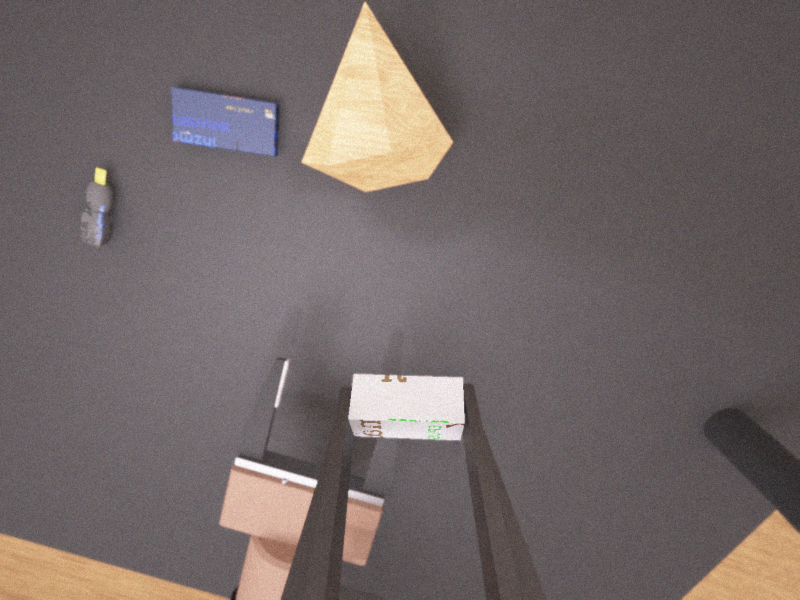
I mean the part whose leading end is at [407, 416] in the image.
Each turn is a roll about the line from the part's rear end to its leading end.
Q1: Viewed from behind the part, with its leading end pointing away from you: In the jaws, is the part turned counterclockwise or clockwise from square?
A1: Clockwise

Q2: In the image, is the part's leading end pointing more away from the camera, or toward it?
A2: Away

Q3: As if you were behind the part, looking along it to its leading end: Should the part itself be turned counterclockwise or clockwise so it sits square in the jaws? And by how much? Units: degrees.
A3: Counterclockwise, 4°

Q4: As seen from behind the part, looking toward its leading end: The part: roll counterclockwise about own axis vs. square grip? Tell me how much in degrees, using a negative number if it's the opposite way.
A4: -4

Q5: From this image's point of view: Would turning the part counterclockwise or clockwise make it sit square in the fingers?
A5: Counterclockwise
